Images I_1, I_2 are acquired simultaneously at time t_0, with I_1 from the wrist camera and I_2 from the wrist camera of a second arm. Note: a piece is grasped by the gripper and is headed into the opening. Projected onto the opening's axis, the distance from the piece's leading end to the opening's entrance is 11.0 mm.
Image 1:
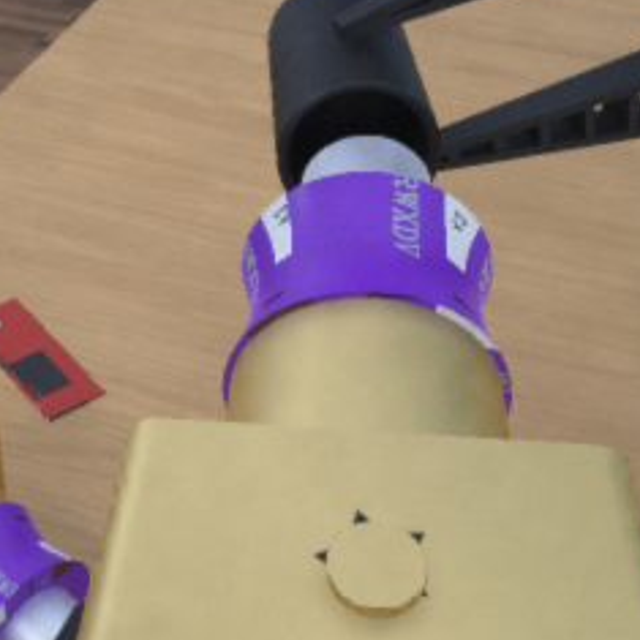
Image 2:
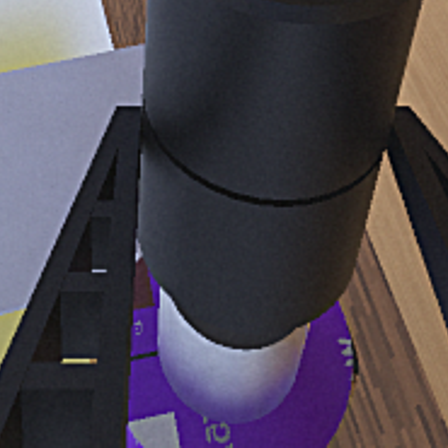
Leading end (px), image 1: (365, 187)
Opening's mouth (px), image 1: (359, 158)
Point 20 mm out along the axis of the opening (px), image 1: (371, 213)
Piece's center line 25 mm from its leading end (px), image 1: (365, 271)
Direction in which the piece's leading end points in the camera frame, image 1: [0.10, -0.64, 0.76]
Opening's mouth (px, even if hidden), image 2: (246, 223)
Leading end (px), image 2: (239, 267)
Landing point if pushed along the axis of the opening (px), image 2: (246, 223)
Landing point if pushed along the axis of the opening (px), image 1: (359, 158)
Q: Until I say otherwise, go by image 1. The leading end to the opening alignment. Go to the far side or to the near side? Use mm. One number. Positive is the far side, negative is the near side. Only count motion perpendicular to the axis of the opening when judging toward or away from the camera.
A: 0.0
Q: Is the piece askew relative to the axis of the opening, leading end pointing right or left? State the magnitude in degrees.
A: 7° right
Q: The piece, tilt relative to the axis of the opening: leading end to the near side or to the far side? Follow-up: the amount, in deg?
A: 1° to the near side
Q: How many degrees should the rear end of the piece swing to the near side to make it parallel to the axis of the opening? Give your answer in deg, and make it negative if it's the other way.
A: 1
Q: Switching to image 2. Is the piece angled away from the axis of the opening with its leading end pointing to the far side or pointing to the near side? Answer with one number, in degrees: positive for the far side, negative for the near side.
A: -7
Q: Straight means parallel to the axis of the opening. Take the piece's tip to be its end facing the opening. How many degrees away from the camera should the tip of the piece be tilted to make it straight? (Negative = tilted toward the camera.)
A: 7°
